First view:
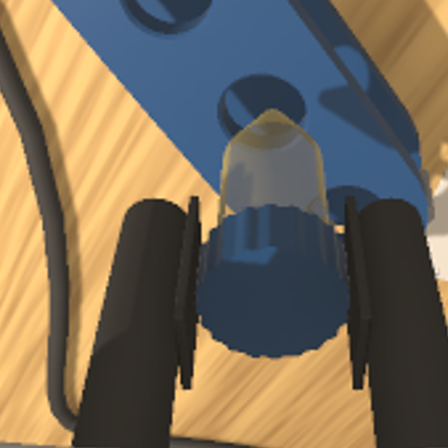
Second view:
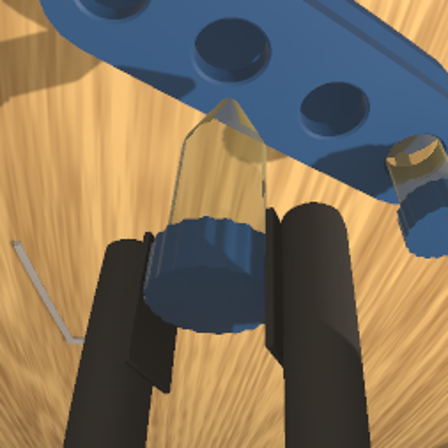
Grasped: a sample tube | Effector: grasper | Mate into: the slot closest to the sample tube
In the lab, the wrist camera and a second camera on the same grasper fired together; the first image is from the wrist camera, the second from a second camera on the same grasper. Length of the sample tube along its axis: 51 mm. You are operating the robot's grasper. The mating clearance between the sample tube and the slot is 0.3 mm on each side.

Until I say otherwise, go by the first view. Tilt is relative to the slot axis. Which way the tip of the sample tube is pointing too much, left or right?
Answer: It points too much to the left.

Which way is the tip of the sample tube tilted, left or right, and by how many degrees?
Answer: Left, 4.7 degrees

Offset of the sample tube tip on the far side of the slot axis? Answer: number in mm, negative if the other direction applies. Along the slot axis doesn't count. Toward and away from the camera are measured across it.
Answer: -6

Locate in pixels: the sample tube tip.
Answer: (272, 119)

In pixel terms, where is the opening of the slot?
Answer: (263, 115)

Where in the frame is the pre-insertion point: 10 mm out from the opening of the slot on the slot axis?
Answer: (258, 140)

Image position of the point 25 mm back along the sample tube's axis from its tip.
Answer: (272, 197)

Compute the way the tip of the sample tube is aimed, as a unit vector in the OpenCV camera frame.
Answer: [0.00, -0.52, 0.86]

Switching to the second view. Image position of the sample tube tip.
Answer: (229, 105)

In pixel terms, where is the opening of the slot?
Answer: (230, 53)

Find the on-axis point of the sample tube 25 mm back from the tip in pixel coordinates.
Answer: (220, 187)

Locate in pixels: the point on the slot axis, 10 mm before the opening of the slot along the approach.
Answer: (231, 76)

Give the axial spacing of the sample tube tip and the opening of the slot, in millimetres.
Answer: 12 mm

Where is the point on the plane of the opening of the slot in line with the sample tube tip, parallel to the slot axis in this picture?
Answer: (228, 77)

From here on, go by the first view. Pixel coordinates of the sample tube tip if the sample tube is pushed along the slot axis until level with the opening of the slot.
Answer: (277, 89)

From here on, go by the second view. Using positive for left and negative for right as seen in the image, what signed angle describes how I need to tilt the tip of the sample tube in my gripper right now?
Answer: 4.5°

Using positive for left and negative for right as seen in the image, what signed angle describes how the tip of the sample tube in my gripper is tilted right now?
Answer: -4.5°

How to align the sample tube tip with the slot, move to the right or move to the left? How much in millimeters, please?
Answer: right, 1 mm
